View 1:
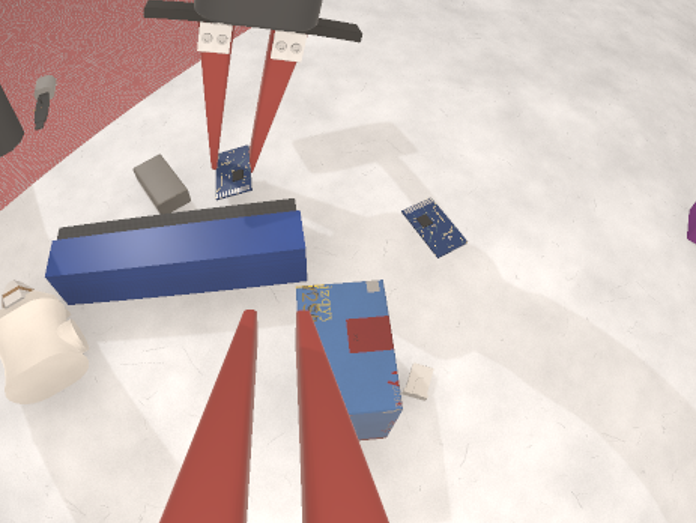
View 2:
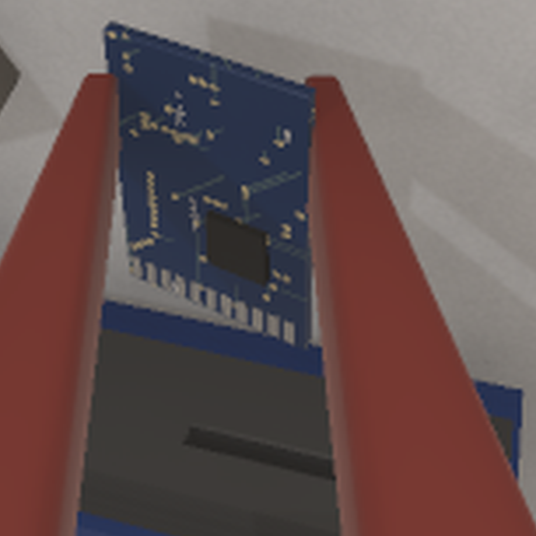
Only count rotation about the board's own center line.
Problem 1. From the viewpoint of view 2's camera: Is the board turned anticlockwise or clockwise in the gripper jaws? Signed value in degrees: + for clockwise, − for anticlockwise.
+27.5

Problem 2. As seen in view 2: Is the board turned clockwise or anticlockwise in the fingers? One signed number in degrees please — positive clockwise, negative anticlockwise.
+27.5

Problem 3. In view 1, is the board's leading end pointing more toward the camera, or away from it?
Toward

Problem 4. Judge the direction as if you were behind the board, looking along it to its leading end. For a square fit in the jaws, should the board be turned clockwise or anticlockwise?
Anticlockwise

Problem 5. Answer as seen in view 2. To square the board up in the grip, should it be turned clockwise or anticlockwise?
Anticlockwise
